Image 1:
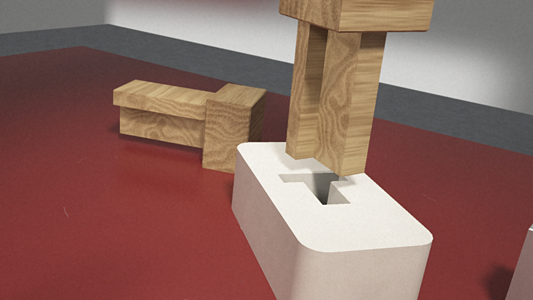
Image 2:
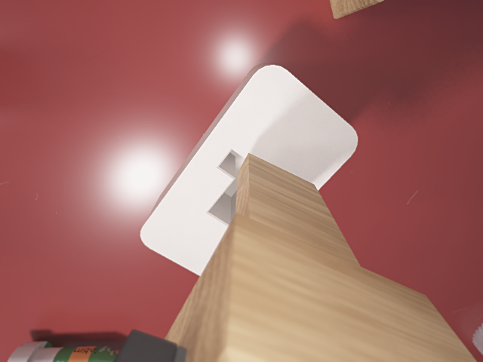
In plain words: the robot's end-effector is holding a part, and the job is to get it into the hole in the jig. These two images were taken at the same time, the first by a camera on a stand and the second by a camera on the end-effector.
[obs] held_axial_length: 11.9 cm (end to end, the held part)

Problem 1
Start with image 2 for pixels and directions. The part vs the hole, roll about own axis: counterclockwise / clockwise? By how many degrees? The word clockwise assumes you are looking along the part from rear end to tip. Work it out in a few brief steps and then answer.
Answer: Across its tip, its midline runs from (231, 184) to (295, 213)
Matched to the hole, that would run from (235, 178) to (291, 218)
So it's rolled about 11° counterclockwise
=> 11 degrees counterclockwise
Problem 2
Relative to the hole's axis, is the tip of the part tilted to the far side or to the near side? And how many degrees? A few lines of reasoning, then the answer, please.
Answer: If it were straight, the part would be seen about 28° from end-on
It's seen about 27° from end-on
Its rear end leans 28 - 27 = 1° to the near side, so its tip points to the far side
=> 1 degree to the far side
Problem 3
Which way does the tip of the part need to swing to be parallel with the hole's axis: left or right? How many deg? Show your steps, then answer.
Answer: Tip at (264, 199)
50 mm back along its center line: (271, 254)
If it were straight, that would be at (275, 256)
The difference has a component of 3.9 px left
At about 2.44 px/mm, that's 3.9 / 2.44 = 1.6 mm
Its rear end leans asin(1.6 / 50) = 2° that way, so its tip points right
=> 2 degrees left
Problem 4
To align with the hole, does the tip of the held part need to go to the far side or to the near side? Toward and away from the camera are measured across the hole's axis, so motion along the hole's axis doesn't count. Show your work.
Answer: Image 2: tip at (264, 199), hole at (239, 196)
Image 1: tip at (331, 161), hole at (322, 186)
Let g be the gap along the axis, d the offset away from image 2's camera, and s the offset to the right in image 2
s ≈ 14.6 mm
In image 2 it looks 2.1 mm out along the axis: 0.46 g + 0.88 d - 0.08 s = 2.1
In image 1 it looks 16.2 mm out along the axis: 0.91 g - 0.13 d + 0.39 s = 16.2
Solving: g = 11.2 mm, d = -2.2 mm
=> far side
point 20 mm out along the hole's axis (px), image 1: (327, 155)
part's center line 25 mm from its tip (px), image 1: (337, 122)
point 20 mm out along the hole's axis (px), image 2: (239, 212)
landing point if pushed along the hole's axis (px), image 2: (262, 190)
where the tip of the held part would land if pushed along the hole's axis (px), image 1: (329, 177)
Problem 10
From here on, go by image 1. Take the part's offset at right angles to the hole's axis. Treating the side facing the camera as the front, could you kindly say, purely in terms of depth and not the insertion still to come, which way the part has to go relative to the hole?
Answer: Toward the front
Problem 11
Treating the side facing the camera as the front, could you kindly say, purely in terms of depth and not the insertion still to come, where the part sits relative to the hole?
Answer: Behind it
